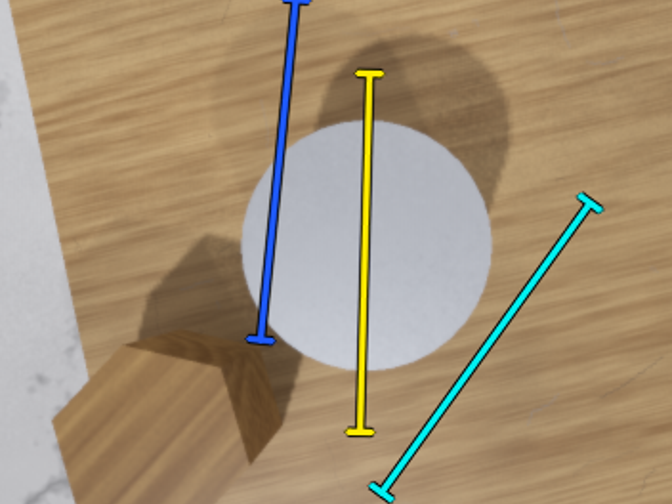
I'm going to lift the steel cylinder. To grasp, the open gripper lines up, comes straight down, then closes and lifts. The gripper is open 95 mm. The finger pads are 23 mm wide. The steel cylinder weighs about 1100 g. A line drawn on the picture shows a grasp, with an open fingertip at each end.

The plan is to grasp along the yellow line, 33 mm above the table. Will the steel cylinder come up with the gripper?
Yes.
